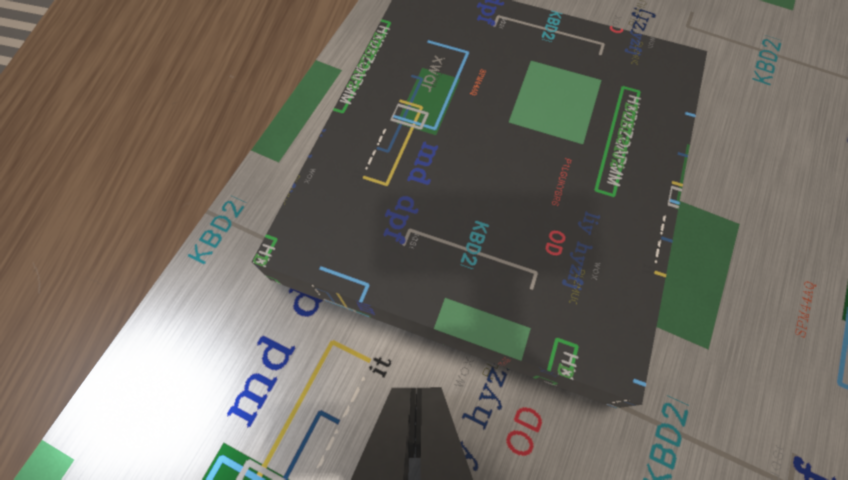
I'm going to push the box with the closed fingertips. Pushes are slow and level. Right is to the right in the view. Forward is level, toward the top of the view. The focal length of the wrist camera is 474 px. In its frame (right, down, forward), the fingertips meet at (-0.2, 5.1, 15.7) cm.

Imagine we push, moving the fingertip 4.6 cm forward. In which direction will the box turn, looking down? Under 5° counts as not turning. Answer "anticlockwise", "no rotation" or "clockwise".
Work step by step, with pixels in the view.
The push goes from (416, 393) to (417, 260).
In the view, it goes mostly up.
The center of mass is at (497, 161). Projected to the push's height, it's at (498, 157).
The push's line passes left of the center of mass.
Pushing up, left of the center of mass, turns it clockwise.
Answer: clockwise

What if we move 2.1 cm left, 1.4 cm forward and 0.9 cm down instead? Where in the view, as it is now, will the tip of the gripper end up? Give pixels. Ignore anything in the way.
(358, 355)

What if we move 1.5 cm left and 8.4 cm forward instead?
(380, 172)

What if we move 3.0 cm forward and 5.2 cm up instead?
(413, 254)

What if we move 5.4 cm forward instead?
(417, 240)
